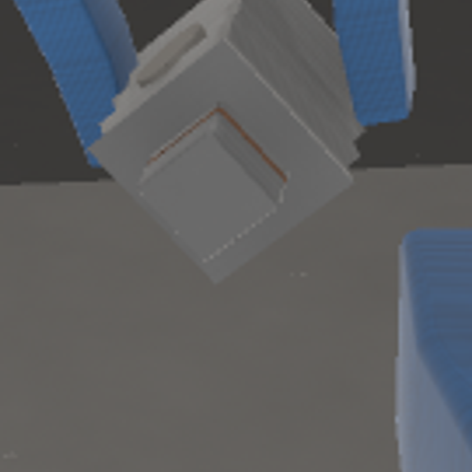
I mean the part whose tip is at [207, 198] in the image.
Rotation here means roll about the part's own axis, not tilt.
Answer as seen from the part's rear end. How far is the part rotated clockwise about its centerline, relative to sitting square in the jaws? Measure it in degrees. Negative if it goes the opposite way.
+29
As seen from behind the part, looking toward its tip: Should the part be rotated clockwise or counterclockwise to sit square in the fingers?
counterclockwise
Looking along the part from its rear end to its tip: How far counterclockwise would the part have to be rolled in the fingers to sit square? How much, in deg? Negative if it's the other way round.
+29
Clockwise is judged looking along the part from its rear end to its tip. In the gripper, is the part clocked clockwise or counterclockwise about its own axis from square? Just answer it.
clockwise
